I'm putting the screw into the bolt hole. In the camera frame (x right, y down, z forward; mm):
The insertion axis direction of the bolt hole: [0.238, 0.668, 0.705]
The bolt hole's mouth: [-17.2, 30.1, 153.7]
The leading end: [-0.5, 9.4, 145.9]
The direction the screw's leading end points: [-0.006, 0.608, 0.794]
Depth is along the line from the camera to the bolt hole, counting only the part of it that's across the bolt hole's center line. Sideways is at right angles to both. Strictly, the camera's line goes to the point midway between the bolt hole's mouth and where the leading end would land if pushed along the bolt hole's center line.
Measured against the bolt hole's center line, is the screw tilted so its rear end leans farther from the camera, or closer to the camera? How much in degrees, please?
11 deg closer

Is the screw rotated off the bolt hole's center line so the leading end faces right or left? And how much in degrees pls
10 deg left

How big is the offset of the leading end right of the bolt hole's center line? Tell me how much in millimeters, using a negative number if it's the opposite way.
23.1

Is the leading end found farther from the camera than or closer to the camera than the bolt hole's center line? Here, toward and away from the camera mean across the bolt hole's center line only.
farther
